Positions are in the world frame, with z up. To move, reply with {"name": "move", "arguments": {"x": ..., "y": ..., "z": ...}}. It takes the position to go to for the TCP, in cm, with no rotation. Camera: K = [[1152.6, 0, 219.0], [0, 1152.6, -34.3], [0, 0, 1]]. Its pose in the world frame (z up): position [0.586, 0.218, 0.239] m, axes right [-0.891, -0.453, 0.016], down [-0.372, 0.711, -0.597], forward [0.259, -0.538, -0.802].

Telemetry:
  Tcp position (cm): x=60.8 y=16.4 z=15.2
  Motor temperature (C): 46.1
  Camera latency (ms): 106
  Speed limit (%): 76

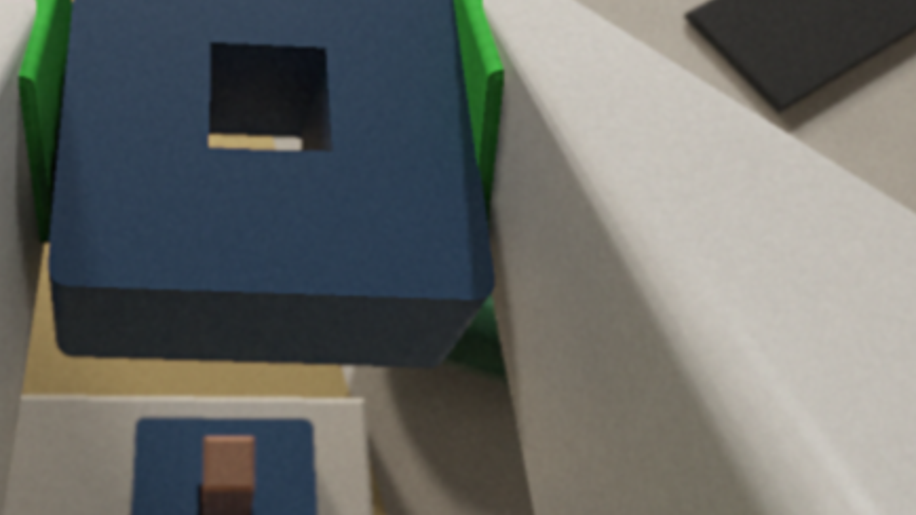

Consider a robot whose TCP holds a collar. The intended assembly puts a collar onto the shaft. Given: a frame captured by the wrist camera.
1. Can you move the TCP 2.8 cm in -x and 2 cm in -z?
{"name": "move", "arguments": {"x": 58.0, "y": 16.4, "z": 13.2}}

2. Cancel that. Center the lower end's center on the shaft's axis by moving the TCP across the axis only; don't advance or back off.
{"name": "move", "arguments": {"x": 60.6, "y": 16.7, "z": 15.2}}
